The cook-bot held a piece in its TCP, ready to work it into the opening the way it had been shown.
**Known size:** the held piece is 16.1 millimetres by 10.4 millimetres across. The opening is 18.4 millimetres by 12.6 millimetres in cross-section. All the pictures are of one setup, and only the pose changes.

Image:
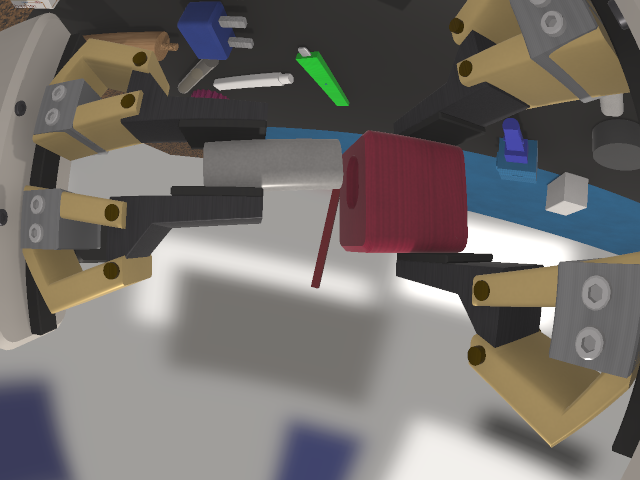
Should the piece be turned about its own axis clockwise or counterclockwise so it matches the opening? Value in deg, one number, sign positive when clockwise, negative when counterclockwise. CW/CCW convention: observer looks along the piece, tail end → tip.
0
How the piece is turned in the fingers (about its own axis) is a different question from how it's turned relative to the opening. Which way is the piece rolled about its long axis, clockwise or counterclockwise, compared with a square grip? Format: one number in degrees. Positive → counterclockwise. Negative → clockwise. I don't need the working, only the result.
0
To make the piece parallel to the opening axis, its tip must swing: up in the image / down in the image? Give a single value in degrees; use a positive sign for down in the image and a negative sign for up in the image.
5
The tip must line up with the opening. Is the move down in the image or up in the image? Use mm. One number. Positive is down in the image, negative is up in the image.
6
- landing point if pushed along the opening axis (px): (355, 165)

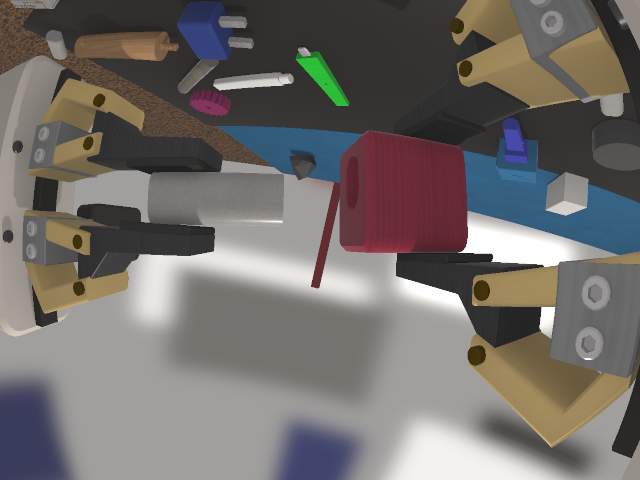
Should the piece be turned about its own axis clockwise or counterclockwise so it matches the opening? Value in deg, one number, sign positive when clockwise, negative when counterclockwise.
-5
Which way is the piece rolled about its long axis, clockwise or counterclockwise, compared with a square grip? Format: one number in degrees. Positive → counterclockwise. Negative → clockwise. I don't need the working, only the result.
-2
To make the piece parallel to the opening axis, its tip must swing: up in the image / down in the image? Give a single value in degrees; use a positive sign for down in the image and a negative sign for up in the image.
0
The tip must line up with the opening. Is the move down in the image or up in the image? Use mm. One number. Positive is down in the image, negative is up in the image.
-7
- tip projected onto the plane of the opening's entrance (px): (353, 203)

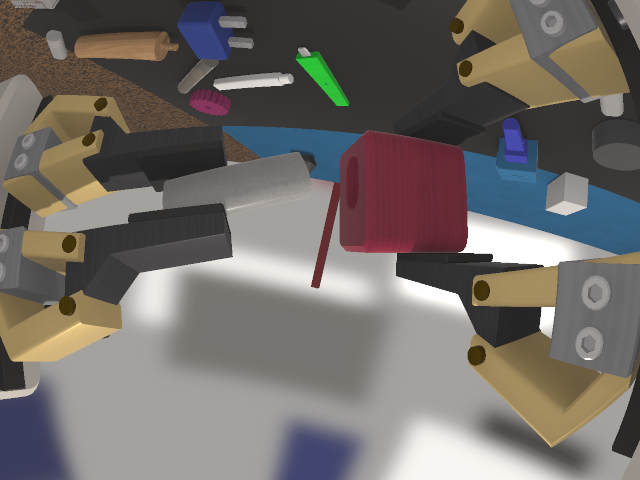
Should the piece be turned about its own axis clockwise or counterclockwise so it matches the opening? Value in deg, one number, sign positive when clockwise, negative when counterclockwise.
40
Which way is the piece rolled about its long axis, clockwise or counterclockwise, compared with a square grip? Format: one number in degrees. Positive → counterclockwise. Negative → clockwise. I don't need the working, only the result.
21
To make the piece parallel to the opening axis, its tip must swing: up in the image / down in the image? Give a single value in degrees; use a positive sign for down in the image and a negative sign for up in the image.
14
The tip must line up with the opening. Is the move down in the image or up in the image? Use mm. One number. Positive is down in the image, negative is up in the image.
2
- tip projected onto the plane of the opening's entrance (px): (358, 177)

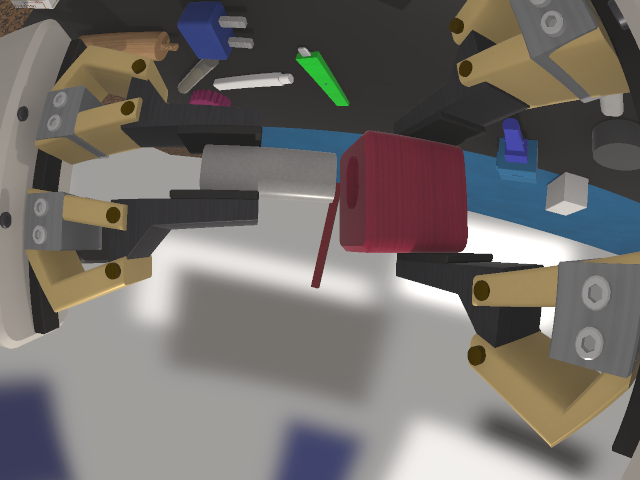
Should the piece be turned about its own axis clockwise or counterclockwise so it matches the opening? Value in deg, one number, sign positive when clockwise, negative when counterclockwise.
-2
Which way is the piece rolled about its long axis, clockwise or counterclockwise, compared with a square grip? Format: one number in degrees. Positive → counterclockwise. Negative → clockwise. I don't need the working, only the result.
-2
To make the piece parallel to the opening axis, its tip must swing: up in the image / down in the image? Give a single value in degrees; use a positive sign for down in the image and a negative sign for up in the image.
-1
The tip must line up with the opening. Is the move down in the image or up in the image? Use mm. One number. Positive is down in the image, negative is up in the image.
1
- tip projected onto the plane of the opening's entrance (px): (353, 179)

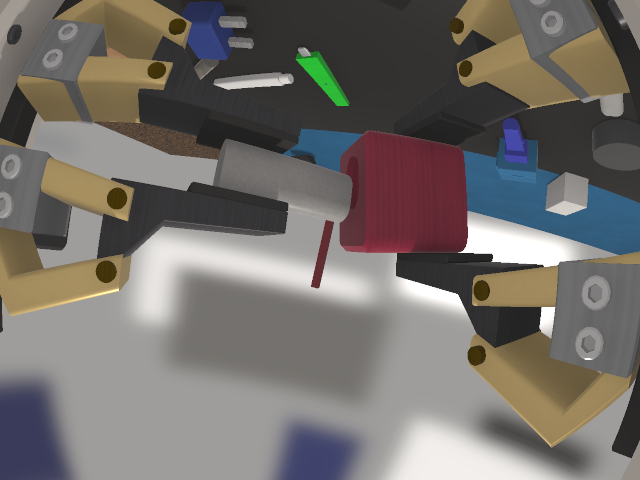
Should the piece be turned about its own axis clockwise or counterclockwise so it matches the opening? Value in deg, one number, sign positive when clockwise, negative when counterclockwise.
2
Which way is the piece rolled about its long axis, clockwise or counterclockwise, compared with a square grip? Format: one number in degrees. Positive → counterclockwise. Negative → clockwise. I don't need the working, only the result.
0
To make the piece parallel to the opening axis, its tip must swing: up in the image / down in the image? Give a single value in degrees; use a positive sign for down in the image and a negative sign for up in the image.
-11
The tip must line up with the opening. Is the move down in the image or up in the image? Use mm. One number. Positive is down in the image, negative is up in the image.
-6
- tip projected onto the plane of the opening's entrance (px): (350, 199)

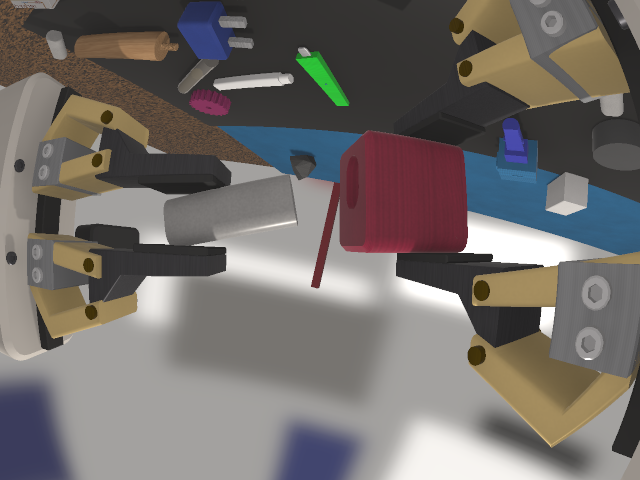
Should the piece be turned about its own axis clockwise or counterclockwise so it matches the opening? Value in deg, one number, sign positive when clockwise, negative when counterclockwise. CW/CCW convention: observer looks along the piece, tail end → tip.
5
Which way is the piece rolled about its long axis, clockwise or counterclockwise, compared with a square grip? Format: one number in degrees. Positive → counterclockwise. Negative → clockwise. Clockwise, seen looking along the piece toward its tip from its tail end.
3
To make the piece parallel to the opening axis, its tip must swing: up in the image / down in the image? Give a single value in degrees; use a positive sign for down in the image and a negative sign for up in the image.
13
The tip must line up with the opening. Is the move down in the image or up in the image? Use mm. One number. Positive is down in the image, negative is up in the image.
-6
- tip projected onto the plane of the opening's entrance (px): (355, 202)

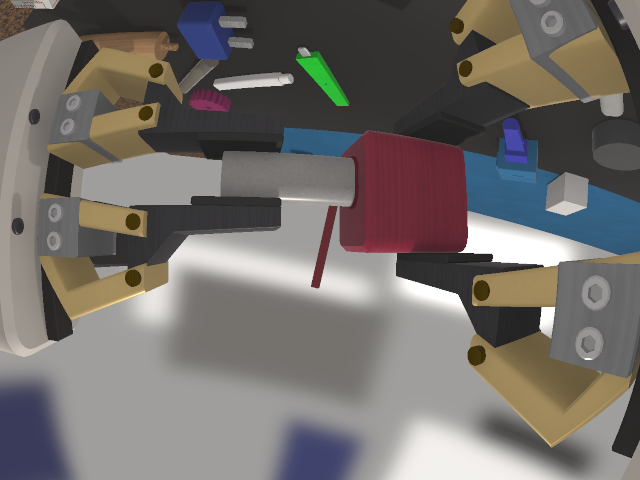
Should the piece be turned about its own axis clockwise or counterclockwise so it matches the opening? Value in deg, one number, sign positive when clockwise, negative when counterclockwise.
0
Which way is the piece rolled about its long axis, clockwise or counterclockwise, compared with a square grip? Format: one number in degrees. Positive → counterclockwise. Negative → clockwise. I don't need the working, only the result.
0
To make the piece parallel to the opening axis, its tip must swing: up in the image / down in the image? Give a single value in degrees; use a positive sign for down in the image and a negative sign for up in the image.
0
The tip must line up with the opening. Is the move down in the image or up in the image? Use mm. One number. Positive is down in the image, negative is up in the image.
0
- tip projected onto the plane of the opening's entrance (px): (352, 182)
